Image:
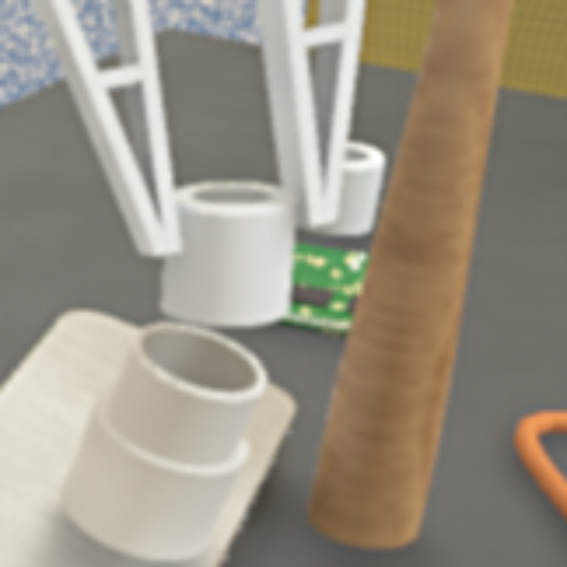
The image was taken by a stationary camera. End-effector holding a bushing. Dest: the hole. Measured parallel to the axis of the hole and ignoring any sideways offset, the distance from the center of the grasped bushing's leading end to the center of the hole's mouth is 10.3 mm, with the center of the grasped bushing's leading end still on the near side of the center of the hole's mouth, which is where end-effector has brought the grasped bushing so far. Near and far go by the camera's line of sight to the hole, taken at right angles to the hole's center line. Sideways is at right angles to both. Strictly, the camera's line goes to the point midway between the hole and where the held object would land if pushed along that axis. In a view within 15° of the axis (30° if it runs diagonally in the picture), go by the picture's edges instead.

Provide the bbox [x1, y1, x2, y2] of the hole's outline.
[141, 327, 258, 392]
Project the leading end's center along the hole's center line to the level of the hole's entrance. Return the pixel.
[201, 362]
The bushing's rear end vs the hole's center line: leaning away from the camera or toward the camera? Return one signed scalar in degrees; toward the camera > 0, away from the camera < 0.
-7
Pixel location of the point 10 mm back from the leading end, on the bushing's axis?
[228, 247]
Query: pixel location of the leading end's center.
[224, 308]
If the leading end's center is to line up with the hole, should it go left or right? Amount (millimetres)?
0.3 mm left
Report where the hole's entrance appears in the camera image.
[200, 359]
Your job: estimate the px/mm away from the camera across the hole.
2.7
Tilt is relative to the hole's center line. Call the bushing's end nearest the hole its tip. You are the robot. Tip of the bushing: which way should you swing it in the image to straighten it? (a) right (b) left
b
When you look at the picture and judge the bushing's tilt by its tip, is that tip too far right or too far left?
The tip is too far right.
